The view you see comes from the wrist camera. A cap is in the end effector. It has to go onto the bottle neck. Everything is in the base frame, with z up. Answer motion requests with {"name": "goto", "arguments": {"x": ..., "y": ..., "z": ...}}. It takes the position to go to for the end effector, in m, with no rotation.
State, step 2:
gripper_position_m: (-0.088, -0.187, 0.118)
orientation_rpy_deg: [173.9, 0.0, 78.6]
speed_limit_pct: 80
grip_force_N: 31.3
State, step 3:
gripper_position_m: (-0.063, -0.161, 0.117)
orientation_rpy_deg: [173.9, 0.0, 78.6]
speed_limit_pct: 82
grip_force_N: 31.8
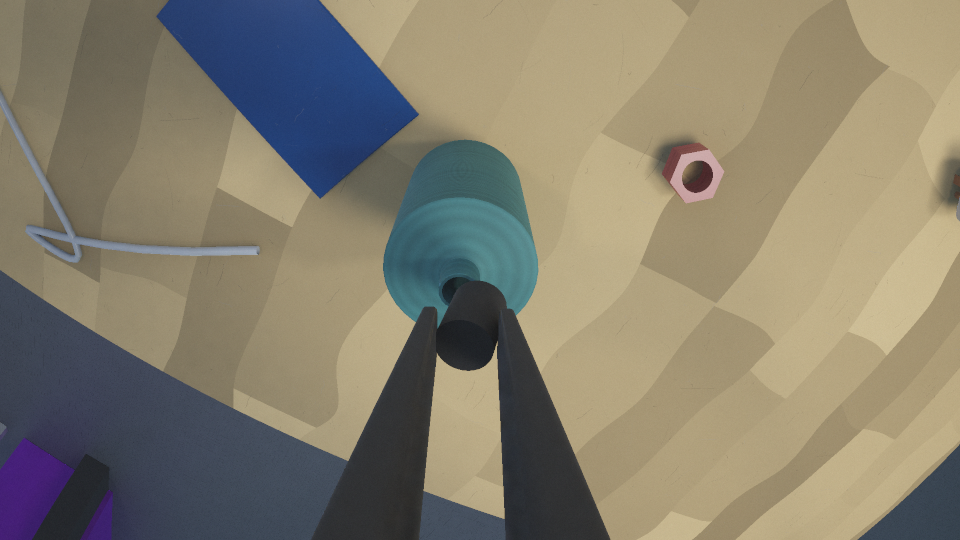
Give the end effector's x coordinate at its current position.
-0.063 m
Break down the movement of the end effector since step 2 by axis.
(0.025, 0.026, -0.001)
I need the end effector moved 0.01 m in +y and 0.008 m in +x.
{"name": "goto", "arguments": {"x": -0.055, "y": -0.151, "z": 0.117}}
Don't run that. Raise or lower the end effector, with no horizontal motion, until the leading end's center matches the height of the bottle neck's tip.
{"name": "goto", "arguments": {"x": -0.063, "y": -0.161, "z": 0.113}}
